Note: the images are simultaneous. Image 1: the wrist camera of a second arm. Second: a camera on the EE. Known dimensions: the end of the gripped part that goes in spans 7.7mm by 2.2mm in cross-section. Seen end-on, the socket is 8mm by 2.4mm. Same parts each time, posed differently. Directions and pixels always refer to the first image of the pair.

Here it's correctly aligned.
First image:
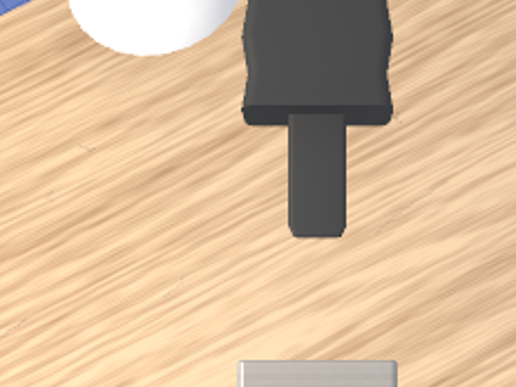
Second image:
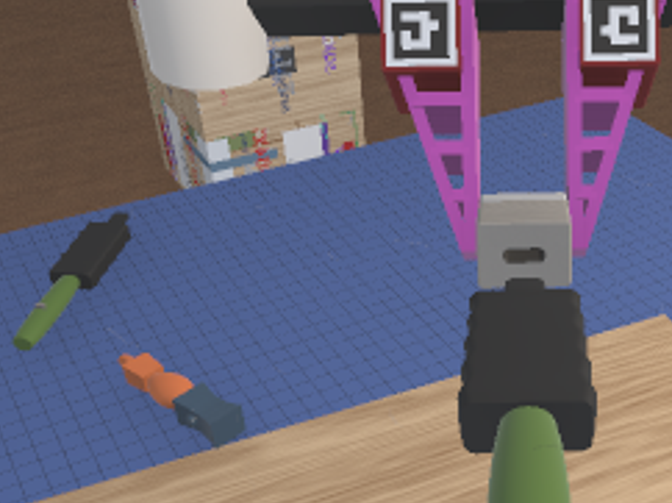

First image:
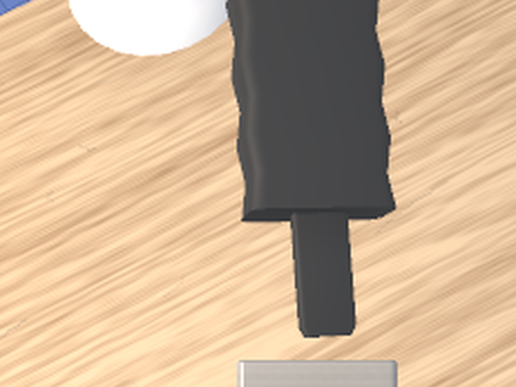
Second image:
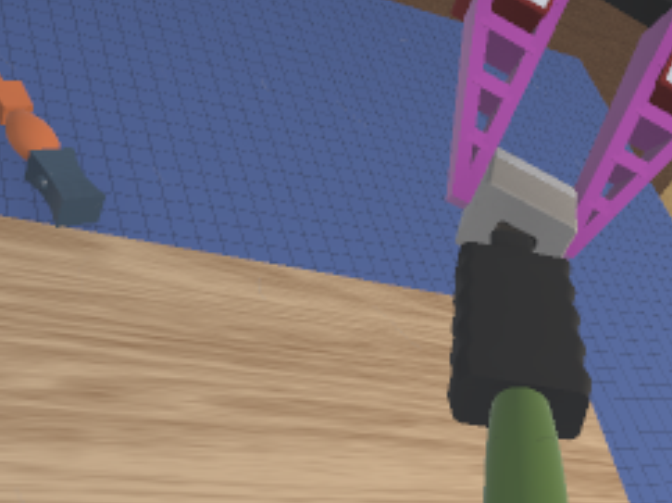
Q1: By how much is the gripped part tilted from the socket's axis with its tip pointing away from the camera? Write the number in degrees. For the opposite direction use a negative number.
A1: 0
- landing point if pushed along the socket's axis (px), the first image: [328, 359]
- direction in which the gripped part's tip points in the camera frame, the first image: [0.08, 1.00, -0.03]

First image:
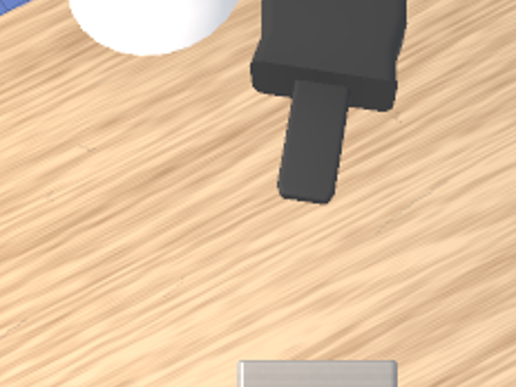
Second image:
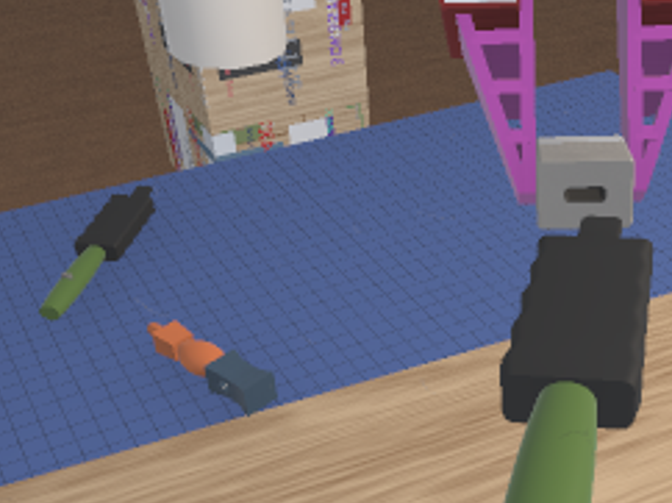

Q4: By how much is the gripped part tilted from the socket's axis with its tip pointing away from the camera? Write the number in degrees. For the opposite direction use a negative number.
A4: -8
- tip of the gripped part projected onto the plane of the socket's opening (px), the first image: [304, 359]
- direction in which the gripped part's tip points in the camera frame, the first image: [-0.16, 0.97, -0.16]
